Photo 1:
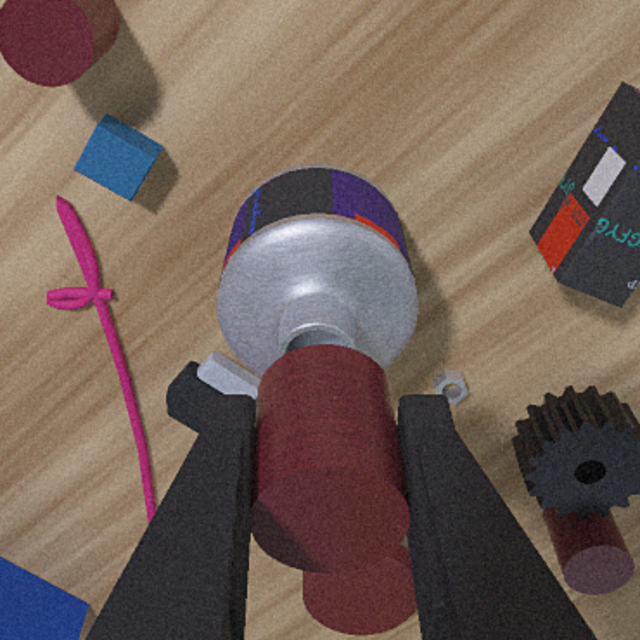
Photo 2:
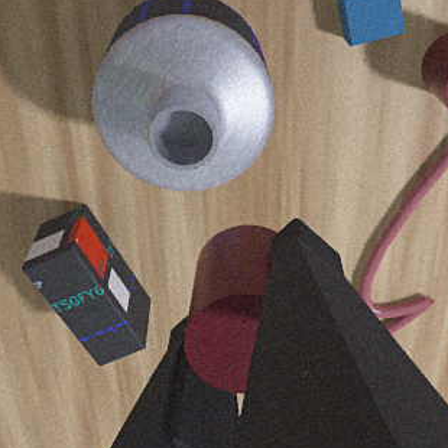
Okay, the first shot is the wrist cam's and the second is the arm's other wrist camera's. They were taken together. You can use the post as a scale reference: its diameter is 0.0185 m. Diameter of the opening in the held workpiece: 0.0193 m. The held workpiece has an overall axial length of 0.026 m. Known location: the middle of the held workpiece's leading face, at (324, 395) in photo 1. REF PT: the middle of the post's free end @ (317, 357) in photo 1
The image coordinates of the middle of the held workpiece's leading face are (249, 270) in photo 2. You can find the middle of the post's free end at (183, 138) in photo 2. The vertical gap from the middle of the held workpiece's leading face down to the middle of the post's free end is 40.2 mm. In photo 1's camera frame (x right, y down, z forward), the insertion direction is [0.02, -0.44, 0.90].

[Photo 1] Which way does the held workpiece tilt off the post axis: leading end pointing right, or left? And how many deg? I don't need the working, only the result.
left, 1 degree
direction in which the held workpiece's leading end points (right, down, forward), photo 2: [-0.03, -0.49, 0.87]
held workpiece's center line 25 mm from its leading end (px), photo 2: (247, 342)
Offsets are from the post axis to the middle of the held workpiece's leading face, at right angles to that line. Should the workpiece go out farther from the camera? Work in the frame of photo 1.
Yes
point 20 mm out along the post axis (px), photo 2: (181, 171)
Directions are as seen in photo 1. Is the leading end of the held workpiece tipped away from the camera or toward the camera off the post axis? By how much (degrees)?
toward, 5 degrees
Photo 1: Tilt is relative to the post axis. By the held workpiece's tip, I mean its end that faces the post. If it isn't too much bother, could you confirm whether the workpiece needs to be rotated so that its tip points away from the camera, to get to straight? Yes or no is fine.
Yes
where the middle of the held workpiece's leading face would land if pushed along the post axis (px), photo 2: (239, 188)
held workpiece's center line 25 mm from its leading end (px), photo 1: (329, 515)
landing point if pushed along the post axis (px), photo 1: (322, 280)
